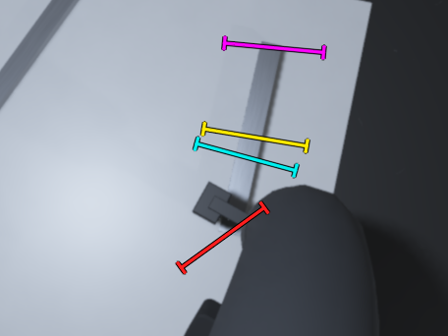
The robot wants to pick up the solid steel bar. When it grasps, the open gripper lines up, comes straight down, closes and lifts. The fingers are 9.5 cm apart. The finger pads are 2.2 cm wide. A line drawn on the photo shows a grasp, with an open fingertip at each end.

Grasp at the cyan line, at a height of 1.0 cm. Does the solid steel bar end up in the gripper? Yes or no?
Yes
